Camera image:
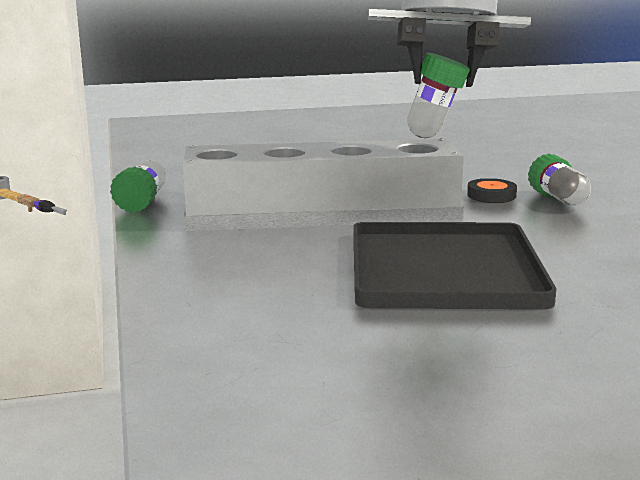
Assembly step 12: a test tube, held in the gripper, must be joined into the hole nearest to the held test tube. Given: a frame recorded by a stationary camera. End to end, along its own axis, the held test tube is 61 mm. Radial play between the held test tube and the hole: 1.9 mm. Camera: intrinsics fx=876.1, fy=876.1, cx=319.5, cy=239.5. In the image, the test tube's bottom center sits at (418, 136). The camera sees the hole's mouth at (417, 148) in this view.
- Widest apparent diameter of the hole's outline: 40 px
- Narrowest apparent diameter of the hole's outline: 9 px
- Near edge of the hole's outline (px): (417, 153)
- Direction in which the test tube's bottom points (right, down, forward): [-0.32, 0.88, 0.35]
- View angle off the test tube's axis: 78.3 degrees
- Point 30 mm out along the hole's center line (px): (418, 110)
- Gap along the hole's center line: 12.5 mm
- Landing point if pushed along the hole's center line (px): (418, 152)
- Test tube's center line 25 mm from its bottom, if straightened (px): (420, 104)
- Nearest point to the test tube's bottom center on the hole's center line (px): (417, 132)
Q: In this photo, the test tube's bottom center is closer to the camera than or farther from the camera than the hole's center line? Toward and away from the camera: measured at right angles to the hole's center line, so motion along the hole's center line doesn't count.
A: Closer
